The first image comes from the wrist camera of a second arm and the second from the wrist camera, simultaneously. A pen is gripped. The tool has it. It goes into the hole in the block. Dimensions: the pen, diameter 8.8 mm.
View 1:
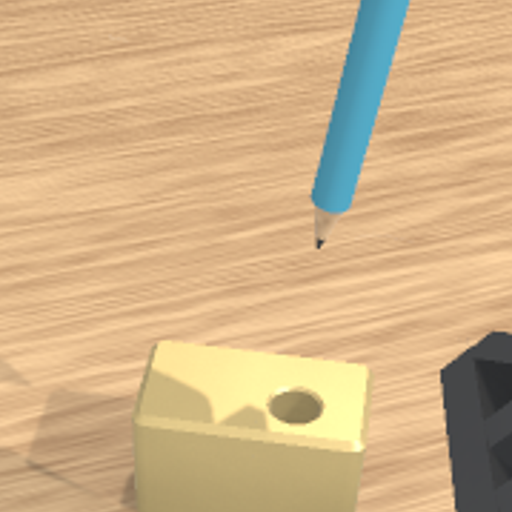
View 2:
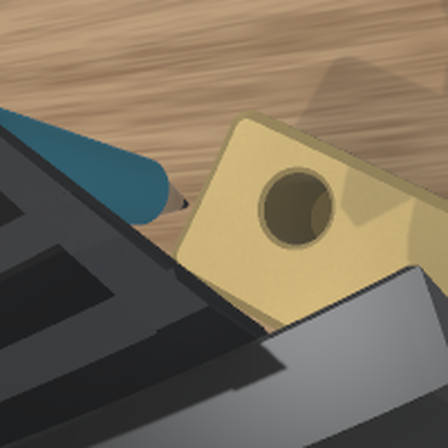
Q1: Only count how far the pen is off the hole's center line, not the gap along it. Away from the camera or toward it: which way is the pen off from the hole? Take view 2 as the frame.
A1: away

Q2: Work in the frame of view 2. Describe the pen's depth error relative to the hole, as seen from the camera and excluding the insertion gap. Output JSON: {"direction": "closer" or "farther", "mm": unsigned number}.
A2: {"direction": "farther", "mm": 2}

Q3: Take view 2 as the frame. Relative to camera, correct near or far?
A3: Near

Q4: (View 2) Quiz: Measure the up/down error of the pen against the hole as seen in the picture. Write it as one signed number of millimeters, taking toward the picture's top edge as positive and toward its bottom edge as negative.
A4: -3 mm

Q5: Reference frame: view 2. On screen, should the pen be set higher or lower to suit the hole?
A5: higher

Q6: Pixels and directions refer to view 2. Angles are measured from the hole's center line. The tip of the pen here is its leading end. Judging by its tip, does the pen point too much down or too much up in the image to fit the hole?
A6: down

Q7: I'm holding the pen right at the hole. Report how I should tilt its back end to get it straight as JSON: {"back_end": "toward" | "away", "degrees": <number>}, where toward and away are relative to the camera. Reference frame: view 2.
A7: {"back_end": "toward", "degrees": 7}
